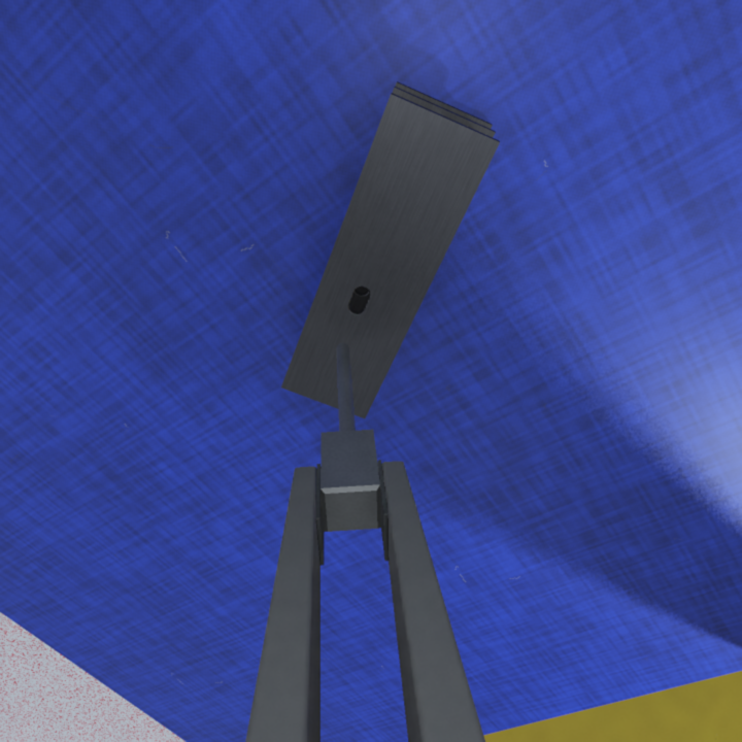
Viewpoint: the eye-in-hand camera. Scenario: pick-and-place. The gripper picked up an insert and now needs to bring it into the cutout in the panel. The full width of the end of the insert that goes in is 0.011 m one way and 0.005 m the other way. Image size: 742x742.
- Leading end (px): (343, 355)
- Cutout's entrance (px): (359, 300)
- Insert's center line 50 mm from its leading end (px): (347, 430)
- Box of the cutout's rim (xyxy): [348, 287, 370, 314]
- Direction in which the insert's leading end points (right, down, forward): [-0.07, -0.50, 0.86]

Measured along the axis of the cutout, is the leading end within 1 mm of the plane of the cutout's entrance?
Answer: No
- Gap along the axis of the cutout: 17 mm
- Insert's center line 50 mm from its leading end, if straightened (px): (322, 434)
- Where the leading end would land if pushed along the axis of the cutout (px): (348, 335)

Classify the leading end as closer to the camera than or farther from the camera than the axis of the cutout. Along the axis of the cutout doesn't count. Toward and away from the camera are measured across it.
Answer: Farther

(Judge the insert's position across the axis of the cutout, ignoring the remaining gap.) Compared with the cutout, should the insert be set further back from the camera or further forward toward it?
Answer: Further forward

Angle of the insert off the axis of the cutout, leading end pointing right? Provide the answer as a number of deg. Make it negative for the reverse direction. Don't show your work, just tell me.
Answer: -8.4

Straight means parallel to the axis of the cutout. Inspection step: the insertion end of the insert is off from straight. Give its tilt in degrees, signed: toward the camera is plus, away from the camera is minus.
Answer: -4.1°

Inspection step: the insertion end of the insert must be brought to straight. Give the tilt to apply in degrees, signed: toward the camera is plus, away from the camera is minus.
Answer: 4.1°

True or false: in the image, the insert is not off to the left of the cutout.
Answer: False

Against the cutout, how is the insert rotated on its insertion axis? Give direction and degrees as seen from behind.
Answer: Anticlockwise 22.8°
